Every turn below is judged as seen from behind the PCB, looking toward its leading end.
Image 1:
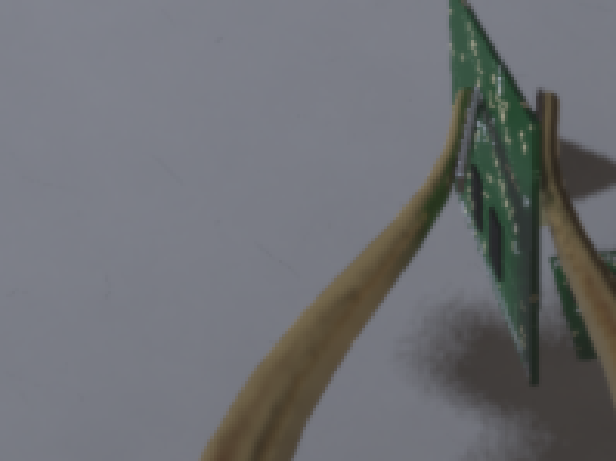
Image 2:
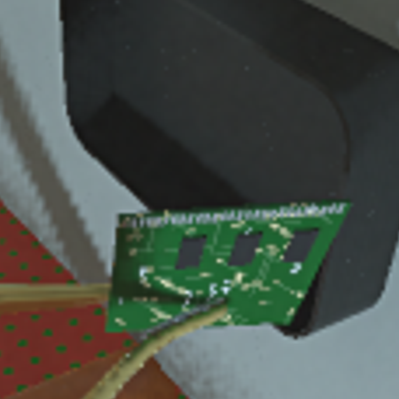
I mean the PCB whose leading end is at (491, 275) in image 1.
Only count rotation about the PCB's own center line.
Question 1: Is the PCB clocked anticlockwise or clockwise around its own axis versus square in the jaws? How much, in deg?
25 degrees anticlockwise
